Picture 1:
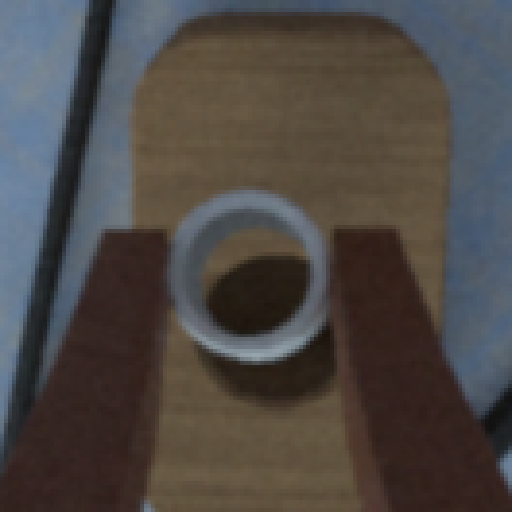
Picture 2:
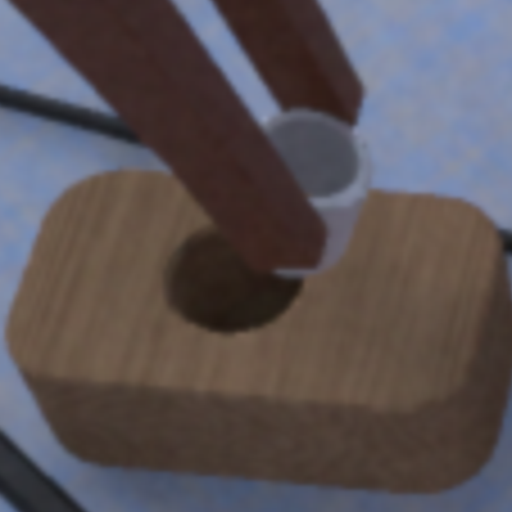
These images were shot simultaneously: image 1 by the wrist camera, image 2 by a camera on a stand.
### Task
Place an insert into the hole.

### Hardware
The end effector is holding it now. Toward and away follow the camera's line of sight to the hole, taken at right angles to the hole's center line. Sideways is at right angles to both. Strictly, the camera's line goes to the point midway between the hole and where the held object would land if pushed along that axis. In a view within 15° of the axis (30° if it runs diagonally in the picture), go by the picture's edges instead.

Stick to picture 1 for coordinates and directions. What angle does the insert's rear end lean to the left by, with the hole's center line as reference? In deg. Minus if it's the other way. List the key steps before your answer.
Leading end at (258, 285)
10 mm back along its center line: (252, 278)
If it were straight, that would be at (257, 310)
The difference has a component of 5.5 px to the left
At about 8.38 px/mm, that's 5.5 / 8.38 = 0.7 mm
Its rear end leans asin(0.7 / 10) = 4° that way, so its leading end points to the right
So: 4
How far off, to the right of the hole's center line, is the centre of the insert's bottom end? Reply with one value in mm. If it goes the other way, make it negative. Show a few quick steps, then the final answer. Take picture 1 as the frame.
Leading end at (258, 285), hole at (278, 330)
Gap along the axis ≈ 11.3 mm
Pushed straight in, it lands at (260, 259)
Its miss has a component of 20.4 px to the left
Scale that way ≈ 7.35 px/mm
Offset = 20.4 / 7.35 = 2.8 mm
So: -2.8
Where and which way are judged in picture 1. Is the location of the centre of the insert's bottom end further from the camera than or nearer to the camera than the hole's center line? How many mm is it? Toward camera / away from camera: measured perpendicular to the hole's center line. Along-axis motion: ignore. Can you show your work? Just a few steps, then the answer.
Picture 1: leading end at (258, 285), hole at (278, 330)
Picture 2: leading end at (287, 225), hole at (236, 274)
Let g be the gap along the axis, d the offset away from picture 1's camera, and s the offset to the right in picture 1
s ≈ -2.8 mm
In picture 1 it looks -5.7 mm out along the axis: 0.34 g + 0.94 d + 0.02 s = -5.7
In picture 2 it looks 4.6 mm out along the axis: 0.62 g + 0.42 d - 0.67 s = 4.6
Solving: g = 11.2 mm, d = -10.1 mm
So: 10.1 mm nearer
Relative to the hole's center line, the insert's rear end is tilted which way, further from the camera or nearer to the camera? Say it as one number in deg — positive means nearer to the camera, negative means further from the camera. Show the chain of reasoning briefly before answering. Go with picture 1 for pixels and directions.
Leading end at (258, 285)
10 mm back along its center line: (252, 278)
If it were straight, that would be at (257, 310)
The difference has a component of 29.9 px nearer to the camera
At about 7.95 px/mm, that's 29.9 / 7.95 = 3.8 mm
Its rear end leans asin(3.8 / 10) = 22° that way, so its leading end points further from the camera
So: 22
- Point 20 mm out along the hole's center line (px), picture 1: (277, 385)
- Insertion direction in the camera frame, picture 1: [0.01, -0.25, 0.97]
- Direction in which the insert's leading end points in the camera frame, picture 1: [0.07, 0.14, 0.99]
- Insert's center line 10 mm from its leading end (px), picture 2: (300, 188)
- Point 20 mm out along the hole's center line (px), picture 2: (207, 199)
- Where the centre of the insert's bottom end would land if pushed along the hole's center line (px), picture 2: (302, 267)
